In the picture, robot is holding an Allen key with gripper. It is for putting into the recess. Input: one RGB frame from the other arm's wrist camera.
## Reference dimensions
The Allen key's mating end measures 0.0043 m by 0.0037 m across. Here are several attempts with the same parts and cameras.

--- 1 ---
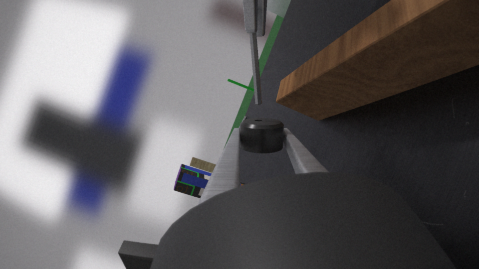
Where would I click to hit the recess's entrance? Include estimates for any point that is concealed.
(258, 120)

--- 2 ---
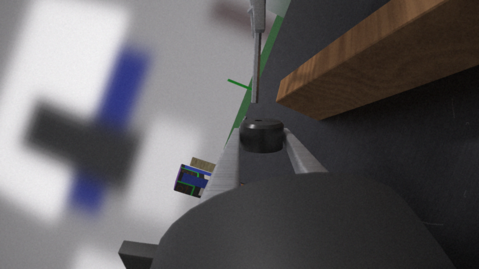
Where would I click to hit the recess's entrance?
(258, 120)

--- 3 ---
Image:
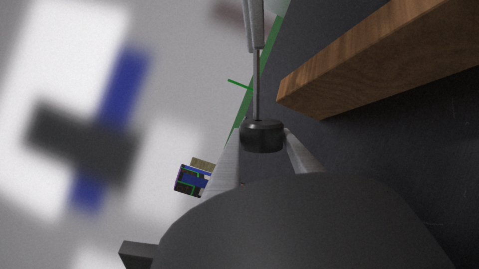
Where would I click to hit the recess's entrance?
(258, 120)
